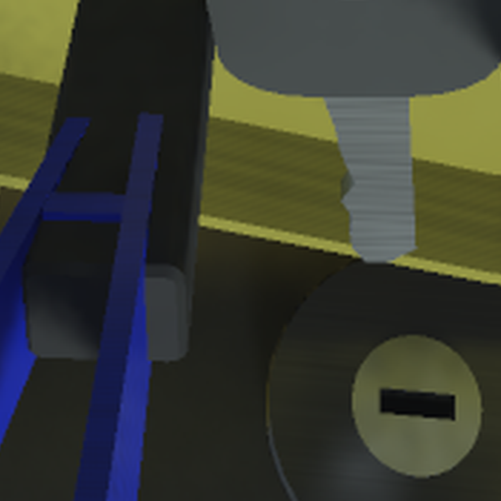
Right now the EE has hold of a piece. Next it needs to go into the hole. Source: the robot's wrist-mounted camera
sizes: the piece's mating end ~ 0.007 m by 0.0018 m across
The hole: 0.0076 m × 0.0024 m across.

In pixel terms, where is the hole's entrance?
(416,403)

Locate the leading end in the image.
(377,251)

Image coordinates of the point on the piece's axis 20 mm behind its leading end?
(369,155)

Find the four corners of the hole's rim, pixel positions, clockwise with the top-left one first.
(379,387), (454,394), (454,420), (378,413)

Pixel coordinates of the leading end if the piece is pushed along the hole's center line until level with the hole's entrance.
(371,353)

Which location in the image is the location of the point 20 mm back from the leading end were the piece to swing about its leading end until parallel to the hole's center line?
(383,156)

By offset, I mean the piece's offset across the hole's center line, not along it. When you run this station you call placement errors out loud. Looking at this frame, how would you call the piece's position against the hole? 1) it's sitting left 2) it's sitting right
1

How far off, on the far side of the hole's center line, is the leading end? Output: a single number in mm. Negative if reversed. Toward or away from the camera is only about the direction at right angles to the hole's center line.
4.0

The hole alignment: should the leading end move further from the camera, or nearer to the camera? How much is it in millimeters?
Nearer, 4.0 mm

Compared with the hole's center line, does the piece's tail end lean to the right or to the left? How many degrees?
Left, 3°

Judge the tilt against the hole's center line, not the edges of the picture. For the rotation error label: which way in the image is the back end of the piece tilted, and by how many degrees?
Left, 3°
